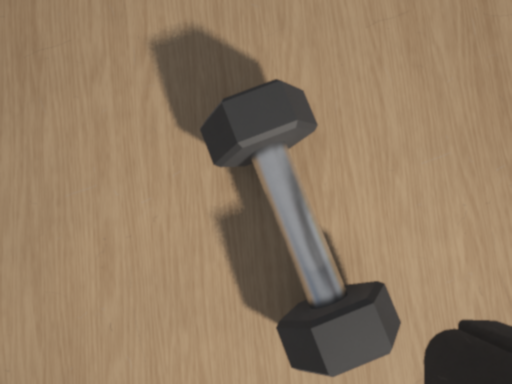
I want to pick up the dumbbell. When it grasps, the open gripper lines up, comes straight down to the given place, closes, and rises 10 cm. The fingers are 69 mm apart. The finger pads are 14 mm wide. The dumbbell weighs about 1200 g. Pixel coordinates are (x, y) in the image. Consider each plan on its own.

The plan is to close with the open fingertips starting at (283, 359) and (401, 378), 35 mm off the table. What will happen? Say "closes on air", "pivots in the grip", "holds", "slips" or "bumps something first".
slips

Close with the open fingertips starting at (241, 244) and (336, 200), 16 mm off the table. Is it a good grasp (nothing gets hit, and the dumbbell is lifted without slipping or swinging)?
Yes.
